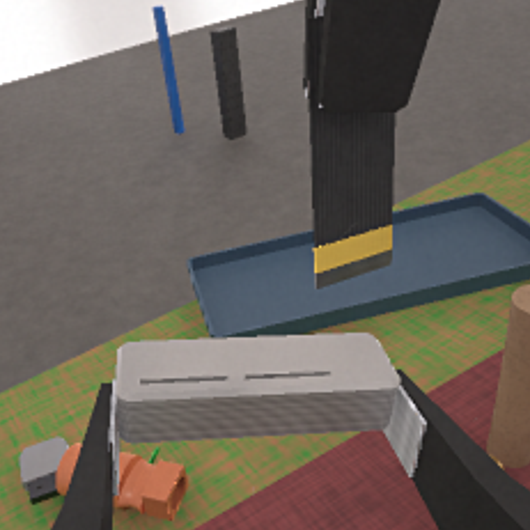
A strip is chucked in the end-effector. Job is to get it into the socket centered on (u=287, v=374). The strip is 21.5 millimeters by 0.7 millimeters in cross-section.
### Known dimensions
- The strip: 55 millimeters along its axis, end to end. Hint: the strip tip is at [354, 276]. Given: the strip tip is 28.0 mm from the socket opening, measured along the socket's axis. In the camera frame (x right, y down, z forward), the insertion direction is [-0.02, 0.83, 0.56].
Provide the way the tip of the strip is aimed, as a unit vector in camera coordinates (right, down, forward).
[0.12, 0.88, 0.46]
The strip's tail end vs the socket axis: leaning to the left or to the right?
left
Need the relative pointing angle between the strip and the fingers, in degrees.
11°
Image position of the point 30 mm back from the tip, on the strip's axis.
[353, 146]
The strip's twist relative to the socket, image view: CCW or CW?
CCW
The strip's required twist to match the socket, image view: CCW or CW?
CW
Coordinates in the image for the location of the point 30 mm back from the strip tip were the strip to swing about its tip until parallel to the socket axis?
[378, 149]
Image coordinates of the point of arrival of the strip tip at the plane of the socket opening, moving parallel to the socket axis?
[336, 369]
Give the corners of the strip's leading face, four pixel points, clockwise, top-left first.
[315, 288], [388, 263], [390, 264], [317, 289]
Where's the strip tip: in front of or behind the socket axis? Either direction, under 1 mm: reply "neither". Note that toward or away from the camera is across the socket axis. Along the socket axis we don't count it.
behind
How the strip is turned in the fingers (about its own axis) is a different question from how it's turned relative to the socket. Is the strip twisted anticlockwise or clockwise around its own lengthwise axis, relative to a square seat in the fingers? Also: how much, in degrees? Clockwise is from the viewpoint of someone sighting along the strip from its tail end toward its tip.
anticlockwise, 21°
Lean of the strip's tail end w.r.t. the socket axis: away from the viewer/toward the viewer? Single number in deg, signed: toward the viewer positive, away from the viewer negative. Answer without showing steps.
-4
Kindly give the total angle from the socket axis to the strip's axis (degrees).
11°
